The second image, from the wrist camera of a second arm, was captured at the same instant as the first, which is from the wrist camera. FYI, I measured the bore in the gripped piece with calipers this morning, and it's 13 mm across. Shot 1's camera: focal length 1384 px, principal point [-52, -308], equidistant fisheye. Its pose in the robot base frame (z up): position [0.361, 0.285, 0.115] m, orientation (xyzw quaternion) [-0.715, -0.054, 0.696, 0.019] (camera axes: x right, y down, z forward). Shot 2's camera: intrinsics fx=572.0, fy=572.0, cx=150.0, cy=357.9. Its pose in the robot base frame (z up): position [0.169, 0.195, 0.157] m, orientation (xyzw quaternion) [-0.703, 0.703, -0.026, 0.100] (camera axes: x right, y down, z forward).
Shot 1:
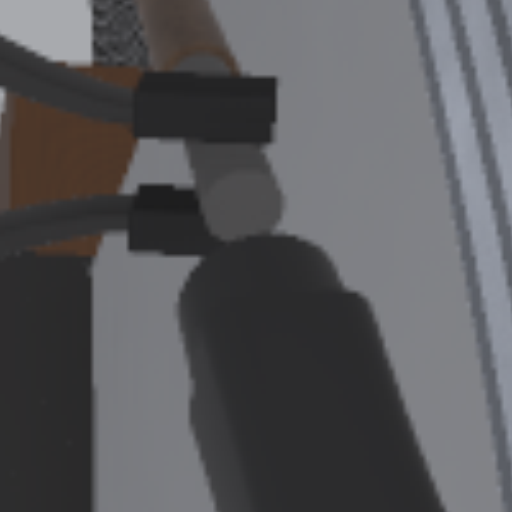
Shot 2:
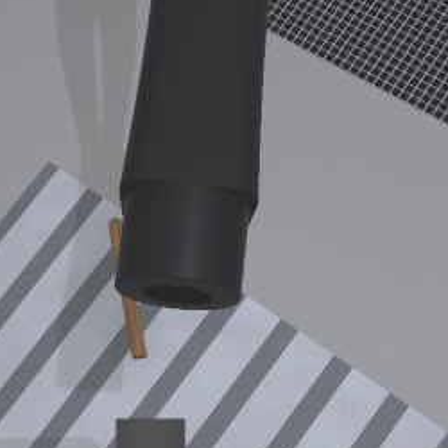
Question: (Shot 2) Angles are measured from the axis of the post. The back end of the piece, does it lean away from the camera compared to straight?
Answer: Yes
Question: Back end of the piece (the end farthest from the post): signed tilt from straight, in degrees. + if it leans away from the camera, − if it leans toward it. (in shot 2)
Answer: 3°
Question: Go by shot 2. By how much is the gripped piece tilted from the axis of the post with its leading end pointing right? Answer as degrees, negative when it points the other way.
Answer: -6
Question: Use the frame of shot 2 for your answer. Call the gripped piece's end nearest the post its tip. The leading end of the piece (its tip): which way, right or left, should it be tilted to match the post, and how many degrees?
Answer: Right, 6°
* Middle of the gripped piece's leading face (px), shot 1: [259, 301]
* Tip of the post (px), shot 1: [243, 207]
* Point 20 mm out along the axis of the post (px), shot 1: [263, 265]
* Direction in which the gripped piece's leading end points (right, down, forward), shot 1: [0.02, -0.15, 0.99]
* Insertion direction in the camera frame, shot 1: [0.06, -0.04, 1.00]
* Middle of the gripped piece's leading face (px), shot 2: [176, 295]
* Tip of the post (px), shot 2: [150, 418]
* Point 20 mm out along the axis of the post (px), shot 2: [150, 305]
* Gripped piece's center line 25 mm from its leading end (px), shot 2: [191, 161]
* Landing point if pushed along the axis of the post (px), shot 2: [177, 419]
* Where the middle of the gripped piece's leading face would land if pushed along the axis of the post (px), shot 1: [238, 235]
